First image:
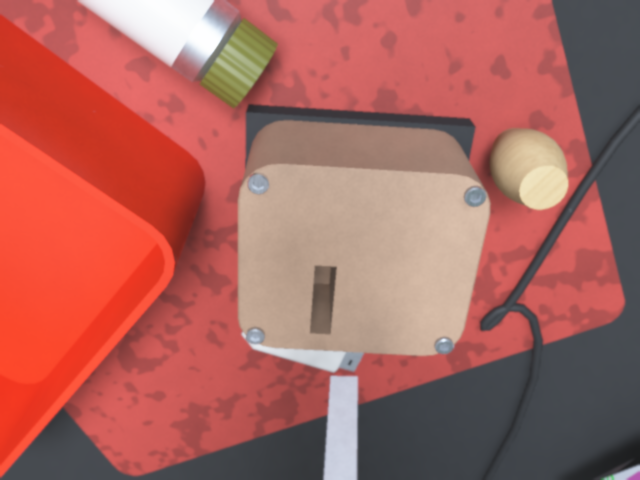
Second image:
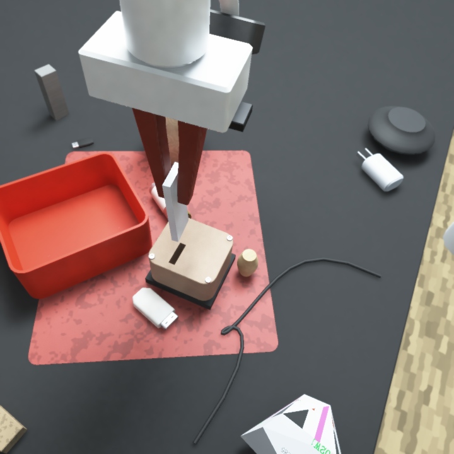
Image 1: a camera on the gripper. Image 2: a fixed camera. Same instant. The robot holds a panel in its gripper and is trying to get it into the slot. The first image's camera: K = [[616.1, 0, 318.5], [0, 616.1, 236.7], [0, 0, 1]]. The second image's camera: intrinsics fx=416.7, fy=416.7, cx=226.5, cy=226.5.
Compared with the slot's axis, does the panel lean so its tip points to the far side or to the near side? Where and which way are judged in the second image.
near side
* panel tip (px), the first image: (344, 415)

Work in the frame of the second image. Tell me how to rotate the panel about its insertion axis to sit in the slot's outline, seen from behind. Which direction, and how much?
Clockwise, 5 degrees

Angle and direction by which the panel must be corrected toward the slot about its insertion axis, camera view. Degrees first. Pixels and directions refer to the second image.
5° clockwise
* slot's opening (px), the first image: (322, 301)
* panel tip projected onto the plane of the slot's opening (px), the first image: (338, 305)
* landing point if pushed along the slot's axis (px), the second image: (181, 256)
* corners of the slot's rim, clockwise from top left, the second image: (180, 242), (186, 244), (174, 265), (168, 262)

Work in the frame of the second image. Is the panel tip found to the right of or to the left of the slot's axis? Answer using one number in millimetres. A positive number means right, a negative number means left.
3.6
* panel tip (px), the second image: (180, 230)
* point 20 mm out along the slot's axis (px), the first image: (323, 344)
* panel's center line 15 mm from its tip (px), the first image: (342, 466)
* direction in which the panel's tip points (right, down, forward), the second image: [-0.01, 0.59, 0.81]
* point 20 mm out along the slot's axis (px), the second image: (176, 242)
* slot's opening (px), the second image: (177, 253)

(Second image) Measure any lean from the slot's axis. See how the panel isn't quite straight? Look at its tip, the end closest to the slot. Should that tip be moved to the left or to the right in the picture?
Left

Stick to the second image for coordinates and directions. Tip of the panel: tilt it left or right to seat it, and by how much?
Left by 3°
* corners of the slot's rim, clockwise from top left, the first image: (314, 265), (337, 266), (330, 334), (309, 333)
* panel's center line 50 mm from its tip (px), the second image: (175, 192)

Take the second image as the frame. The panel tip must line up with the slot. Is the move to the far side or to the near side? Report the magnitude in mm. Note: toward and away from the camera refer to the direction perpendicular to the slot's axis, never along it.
far side, 3.5 mm

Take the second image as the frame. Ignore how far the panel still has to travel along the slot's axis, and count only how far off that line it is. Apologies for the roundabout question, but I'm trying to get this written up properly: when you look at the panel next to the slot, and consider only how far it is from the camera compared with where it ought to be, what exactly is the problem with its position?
It's too close to the camera
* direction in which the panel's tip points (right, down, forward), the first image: [0.06, -0.48, 0.87]

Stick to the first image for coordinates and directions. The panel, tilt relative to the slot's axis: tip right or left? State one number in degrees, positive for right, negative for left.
4
